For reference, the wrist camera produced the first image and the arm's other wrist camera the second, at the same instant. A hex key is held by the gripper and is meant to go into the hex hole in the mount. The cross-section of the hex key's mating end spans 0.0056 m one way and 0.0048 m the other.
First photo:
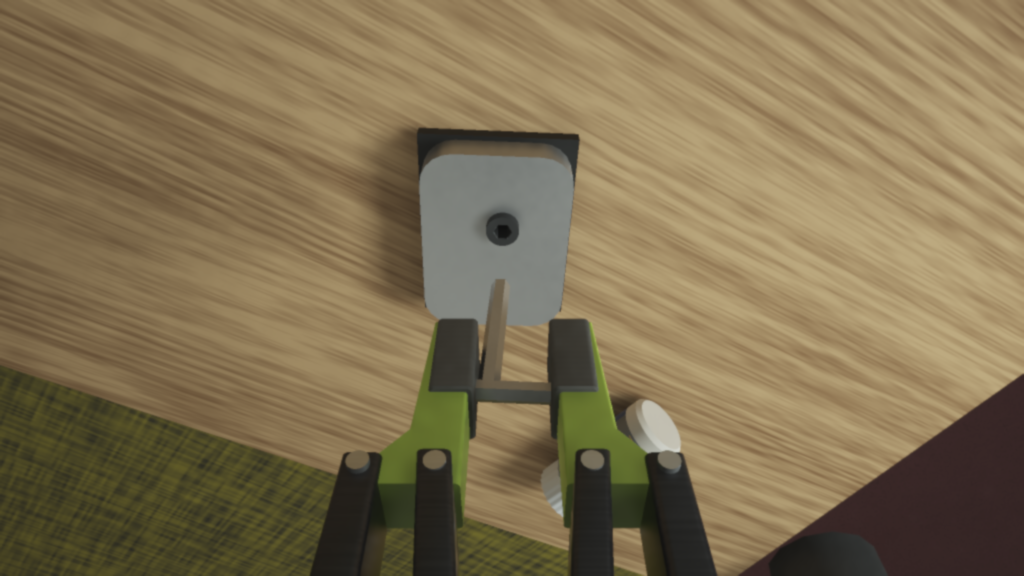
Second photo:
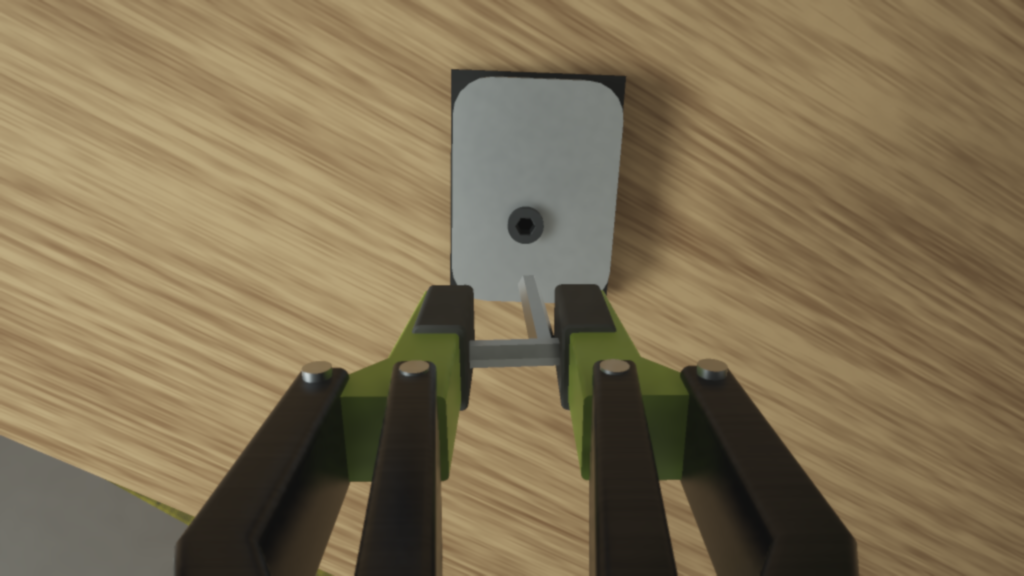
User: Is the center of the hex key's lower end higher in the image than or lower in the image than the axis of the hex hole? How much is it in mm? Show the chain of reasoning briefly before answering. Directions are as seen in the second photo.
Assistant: Tip at [528, 283], hex hole at [525, 226]
Gap along the axis ≈ 39.2 mm
Pushed straight in, it lands at [525, 244]
Its miss has a component of 17.4 px down in the image
Scale that way ≈ 3.02 px/mm
Offset = 17.4 / 3.02 = 5.8 mm
Final answer: 5.8 mm lower

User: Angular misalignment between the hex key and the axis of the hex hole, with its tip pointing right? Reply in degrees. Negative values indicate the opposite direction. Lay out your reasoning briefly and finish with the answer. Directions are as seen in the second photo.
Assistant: Tip at [528, 283]
30 mm back along its center line: [538, 326]
If it were straight, that would be at [531, 327]
The difference has a component of 7.6 px right
At about 4.53 px/mm, that's 7.6 / 4.53 = 1.7 mm
Its tail end leans asin(1.7 / 30) = 3° that way, so its tip points left
Final answer: -3

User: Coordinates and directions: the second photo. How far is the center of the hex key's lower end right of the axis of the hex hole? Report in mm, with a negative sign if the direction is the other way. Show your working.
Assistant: Tip at [528, 283], hex hole at [525, 226]
Gap along the axis ≈ 39.2 mm
Pushed straight in, it lands at [525, 244]
Its miss has a component of 0.1 px left
Scale that way ≈ 3.12 px/mm
Offset = 0.1 / 3.12 = 0.0 mm
Final answer: 0.0
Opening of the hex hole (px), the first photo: [502, 232]
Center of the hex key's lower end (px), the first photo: [500, 285]
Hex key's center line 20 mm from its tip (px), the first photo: [495, 328]
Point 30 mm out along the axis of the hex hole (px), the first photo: [501, 282]
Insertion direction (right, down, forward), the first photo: [0.00, -0.59, 0.81]
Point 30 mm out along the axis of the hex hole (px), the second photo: [527, 252]
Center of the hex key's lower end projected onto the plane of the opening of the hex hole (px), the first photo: [502, 217]

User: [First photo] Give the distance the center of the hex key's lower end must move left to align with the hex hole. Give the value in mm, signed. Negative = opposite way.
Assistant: -0.1

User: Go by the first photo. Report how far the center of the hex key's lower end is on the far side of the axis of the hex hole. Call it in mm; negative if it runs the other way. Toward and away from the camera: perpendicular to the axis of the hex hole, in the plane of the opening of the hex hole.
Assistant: -5.7

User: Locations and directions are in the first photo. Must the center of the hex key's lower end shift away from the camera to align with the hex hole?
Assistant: Yes
